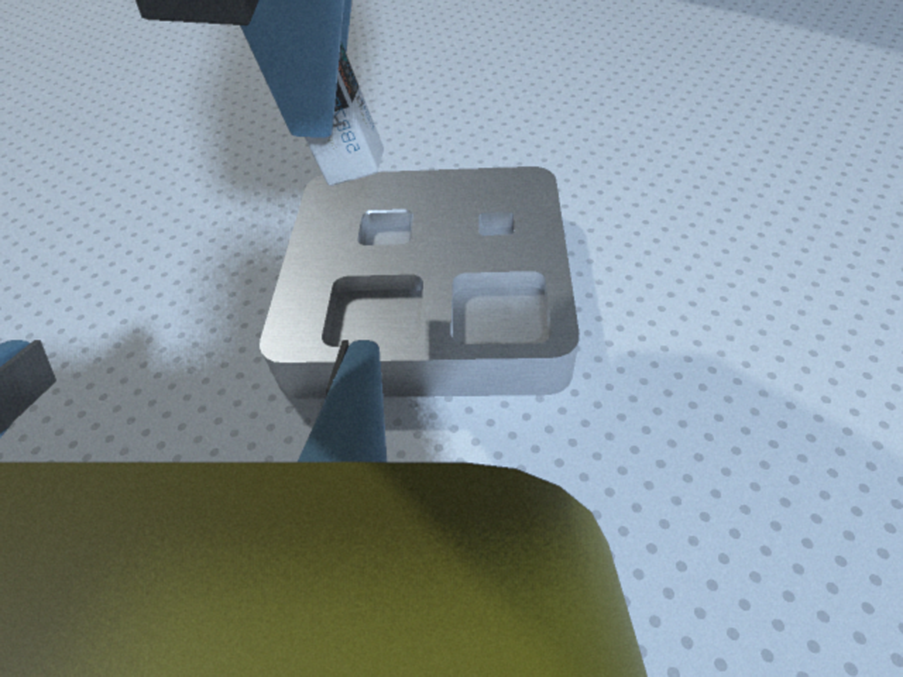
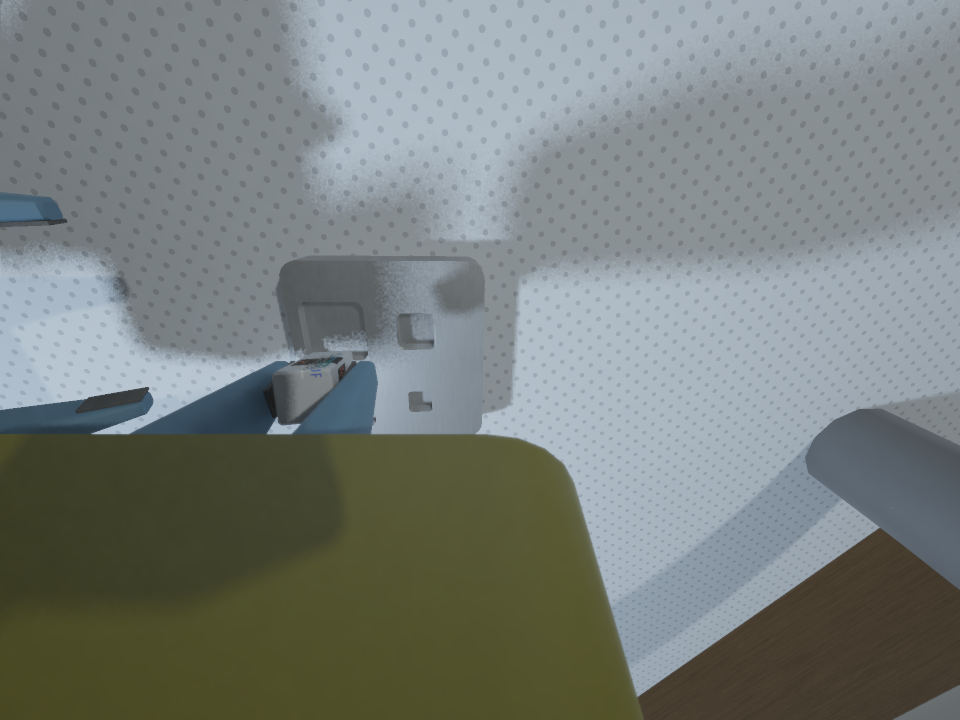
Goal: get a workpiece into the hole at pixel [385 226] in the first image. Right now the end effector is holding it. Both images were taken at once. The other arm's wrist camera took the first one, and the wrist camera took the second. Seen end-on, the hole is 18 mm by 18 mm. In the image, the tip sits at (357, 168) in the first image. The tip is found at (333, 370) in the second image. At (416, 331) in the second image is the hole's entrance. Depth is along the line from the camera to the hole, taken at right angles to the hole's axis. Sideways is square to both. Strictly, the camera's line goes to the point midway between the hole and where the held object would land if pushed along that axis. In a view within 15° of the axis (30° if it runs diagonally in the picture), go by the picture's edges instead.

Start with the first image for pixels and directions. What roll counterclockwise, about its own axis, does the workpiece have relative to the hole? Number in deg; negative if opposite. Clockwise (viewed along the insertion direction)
+1
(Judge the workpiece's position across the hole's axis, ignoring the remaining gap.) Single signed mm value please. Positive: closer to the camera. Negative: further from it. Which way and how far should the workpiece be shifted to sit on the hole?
-26.7
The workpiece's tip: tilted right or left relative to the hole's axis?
Right
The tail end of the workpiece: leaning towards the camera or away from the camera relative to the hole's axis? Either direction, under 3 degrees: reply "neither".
Away
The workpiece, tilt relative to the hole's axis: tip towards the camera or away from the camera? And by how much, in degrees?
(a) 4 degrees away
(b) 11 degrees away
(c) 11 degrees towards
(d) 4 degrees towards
c
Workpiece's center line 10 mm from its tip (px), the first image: (342, 134)
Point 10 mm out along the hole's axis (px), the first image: (381, 204)
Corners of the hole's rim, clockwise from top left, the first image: (364, 211), (412, 210), (408, 242), (358, 244)
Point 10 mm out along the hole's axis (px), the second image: (414, 338)
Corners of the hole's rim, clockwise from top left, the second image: (396, 314), (433, 314), (434, 348), (399, 348)
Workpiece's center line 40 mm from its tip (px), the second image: (305, 396)
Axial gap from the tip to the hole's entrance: 43.7 mm
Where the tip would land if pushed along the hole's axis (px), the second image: (361, 334)
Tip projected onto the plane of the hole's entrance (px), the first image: (381, 279)
